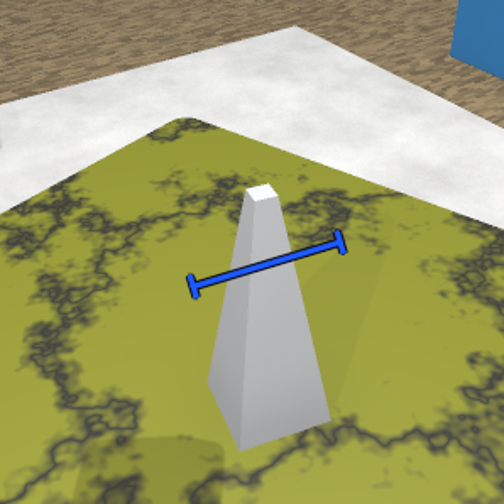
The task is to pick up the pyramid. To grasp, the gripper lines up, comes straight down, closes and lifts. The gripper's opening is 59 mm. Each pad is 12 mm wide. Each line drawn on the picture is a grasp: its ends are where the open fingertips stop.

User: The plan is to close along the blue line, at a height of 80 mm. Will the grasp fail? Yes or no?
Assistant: No
